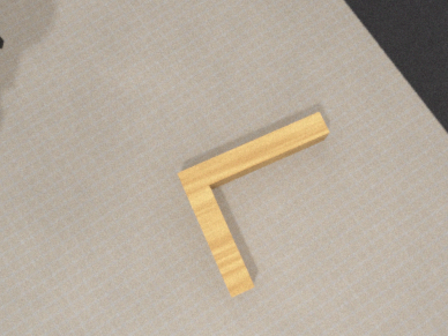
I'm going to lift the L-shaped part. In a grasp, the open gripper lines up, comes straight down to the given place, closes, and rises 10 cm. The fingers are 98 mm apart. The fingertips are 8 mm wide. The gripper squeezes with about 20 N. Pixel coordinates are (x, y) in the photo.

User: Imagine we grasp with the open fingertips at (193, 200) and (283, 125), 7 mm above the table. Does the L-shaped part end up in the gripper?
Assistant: No
